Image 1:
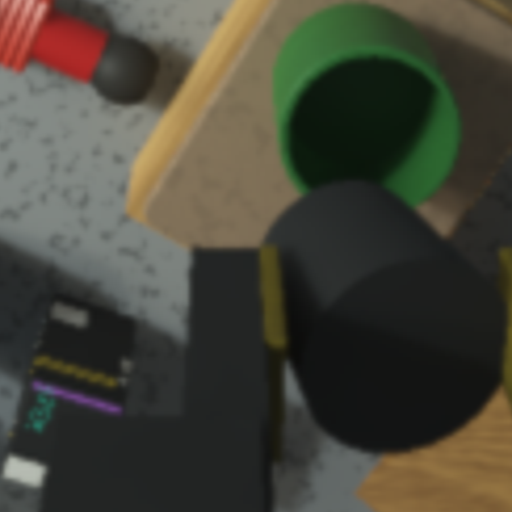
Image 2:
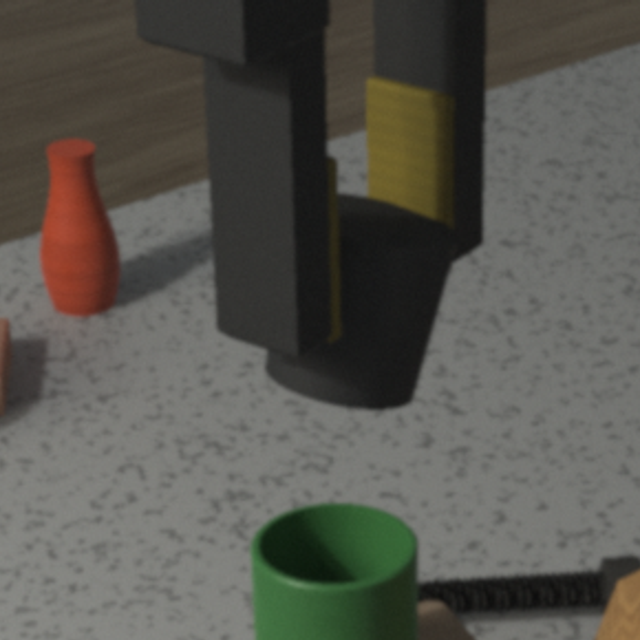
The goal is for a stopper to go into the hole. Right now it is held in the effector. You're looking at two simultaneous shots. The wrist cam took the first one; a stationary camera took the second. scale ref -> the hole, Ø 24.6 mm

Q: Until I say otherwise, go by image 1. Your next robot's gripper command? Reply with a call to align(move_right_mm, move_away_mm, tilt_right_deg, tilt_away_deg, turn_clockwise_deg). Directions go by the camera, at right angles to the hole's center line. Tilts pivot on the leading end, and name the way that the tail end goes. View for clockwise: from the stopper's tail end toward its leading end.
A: align(7.9, -4.5, -12, -9, 0)
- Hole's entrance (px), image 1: (370, 136)
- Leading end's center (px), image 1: (341, 262)
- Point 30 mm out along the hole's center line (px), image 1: (390, 205)
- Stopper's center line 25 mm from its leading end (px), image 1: (408, 358)
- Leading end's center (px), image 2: (339, 381)
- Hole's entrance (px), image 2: (334, 543)
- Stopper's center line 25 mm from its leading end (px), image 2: (372, 221)
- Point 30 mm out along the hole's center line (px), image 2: (331, 377)
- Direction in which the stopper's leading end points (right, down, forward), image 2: [-0.21, 0.88, 0.42]
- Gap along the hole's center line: 34.0 mm
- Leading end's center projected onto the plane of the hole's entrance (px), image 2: (343, 572)
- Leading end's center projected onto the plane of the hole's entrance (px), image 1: (324, 177)
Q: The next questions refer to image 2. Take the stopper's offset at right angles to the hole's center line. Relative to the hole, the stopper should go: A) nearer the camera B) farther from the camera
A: B
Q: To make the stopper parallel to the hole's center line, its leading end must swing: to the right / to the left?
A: Right
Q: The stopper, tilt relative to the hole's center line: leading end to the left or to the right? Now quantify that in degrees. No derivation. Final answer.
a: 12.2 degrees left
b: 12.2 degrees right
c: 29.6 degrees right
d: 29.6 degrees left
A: a
